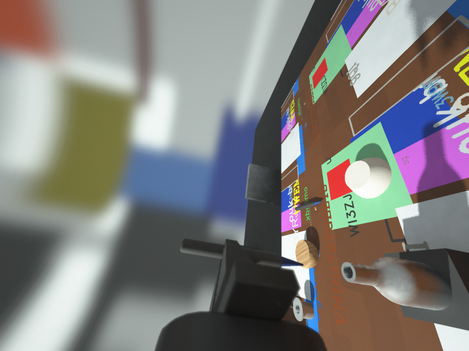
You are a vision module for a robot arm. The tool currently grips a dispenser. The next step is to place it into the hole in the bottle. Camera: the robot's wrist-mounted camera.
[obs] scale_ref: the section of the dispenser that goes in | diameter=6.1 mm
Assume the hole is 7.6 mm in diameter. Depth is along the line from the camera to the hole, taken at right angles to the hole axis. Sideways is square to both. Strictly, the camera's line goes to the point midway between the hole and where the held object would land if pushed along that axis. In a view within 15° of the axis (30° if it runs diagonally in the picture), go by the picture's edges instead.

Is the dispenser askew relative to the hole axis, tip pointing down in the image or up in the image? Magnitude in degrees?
0°
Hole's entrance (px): (348, 271)
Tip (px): (303, 264)
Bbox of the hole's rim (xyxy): [343, 265, 352, 278]
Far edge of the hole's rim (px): (343, 271)
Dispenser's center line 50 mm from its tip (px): (226, 252)
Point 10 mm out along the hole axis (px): (334, 269)
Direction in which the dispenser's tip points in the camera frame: [0.97, 0.21, 0.11]
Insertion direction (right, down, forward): [0.97, 0.21, 0.11]
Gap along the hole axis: 32.6 mm
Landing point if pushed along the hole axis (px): (348, 272)
